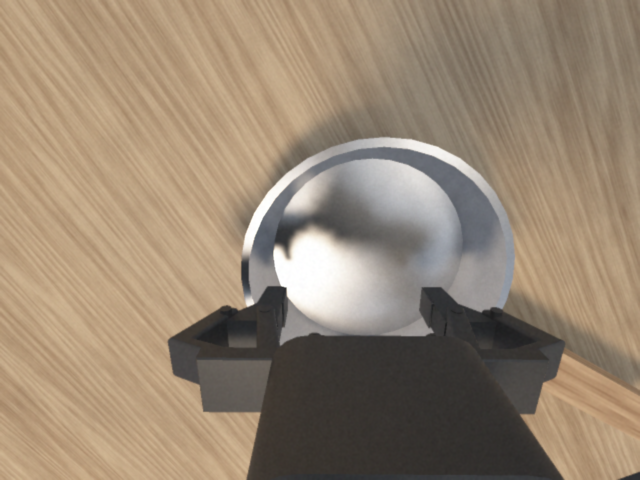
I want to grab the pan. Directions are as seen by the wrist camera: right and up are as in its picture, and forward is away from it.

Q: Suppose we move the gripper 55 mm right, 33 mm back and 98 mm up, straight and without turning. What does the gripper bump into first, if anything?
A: The pan

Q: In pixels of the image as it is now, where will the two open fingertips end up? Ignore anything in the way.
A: [430, 42] and [599, 42]

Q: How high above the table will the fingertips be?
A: 32 mm

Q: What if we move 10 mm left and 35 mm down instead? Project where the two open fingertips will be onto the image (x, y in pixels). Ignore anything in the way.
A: [265, 374] and [397, 375]

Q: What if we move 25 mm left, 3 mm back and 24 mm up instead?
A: [232, 246] and [367, 247]

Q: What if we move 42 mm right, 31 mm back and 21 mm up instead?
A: [394, 255] and [560, 256]

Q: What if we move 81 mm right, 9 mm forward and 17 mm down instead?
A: [455, 330] and [580, 330]

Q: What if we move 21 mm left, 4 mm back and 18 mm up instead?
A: [239, 260] and [376, 261]
